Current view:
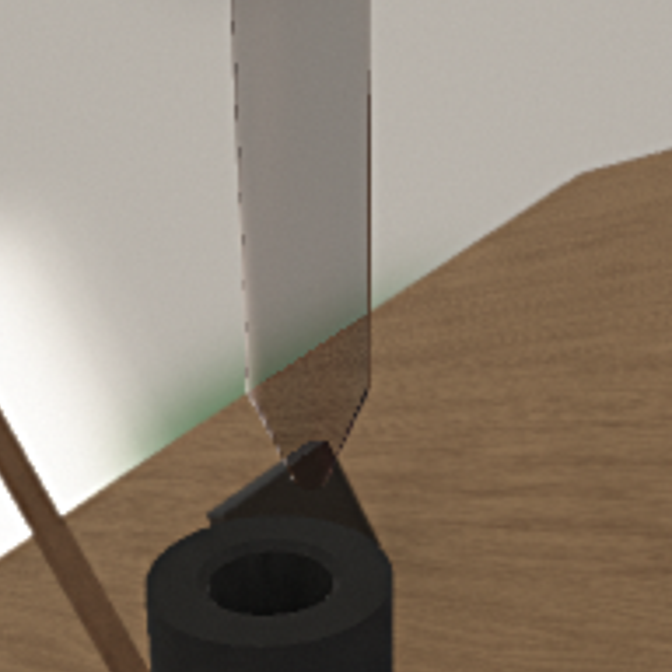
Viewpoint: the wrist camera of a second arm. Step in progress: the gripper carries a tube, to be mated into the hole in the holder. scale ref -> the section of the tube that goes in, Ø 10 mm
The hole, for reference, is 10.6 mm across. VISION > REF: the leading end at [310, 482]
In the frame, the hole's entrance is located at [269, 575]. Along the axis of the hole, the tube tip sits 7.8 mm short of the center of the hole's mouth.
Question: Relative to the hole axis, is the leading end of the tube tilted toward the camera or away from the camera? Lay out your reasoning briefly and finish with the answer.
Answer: If it were straight, the tube would be seen about 63° from end-on
It's seen about 59° from end-on
Its back end leans 63 - 59 = 4° toward the camera, so its leading end points away from the camera
Final answer: Away
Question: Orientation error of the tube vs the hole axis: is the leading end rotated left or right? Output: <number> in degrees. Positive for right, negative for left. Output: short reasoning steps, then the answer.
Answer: Leading end at [310, 482]
30 mm back along its center line: [303, 132]
If it were straight, that would be at [303, 126]
The difference has a component of 0.4 px left
At about 13.37 px/mm, that's 0.4 / 13.37 = 0.0 mm
Its back end leans asin(0.0 / 30) = 0° that way
Final answer: 0
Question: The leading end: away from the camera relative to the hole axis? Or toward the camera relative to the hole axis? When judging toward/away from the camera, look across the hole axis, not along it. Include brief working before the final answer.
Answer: Leading end at [310, 482], hole at [269, 575]
Gap along the axis ≈ 7.8 mm
Pushed straight in, it lands at [312, 563]
Its miss has a component of 10.2 px away from the camera
Scale that way ≈ 6.14 px/mm
Offset = 10.2 / 6.14 = 1.7 mm
Final answer: Away
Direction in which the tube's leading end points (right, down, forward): [0.00, 0.91, 0.41]
